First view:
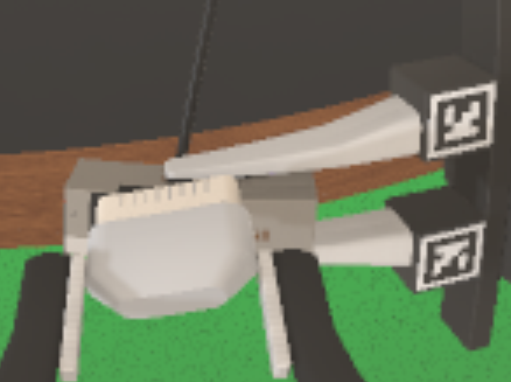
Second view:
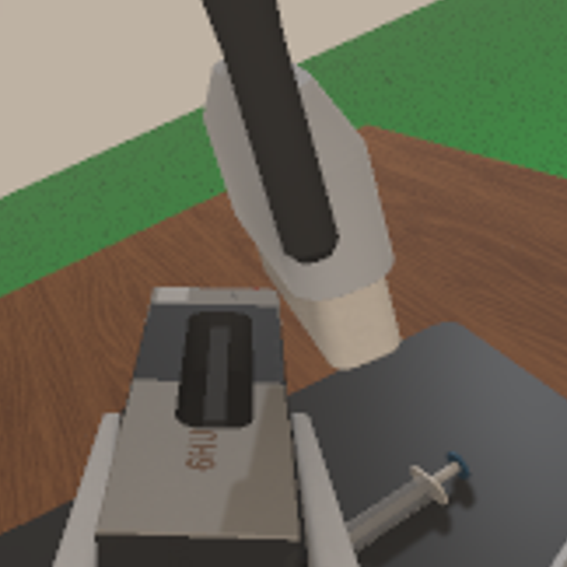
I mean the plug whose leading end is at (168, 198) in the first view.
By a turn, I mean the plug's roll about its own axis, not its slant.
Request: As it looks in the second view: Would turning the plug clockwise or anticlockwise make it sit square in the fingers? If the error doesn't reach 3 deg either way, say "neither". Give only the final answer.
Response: Clockwise

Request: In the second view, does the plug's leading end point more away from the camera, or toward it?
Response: Away

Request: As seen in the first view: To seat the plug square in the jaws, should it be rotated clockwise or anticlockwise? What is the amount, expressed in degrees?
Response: 14 deg clockwise

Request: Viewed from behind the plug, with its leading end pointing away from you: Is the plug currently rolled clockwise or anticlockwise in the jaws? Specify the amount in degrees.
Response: 14 deg anticlockwise

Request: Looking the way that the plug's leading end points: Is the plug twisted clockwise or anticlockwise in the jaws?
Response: Anticlockwise
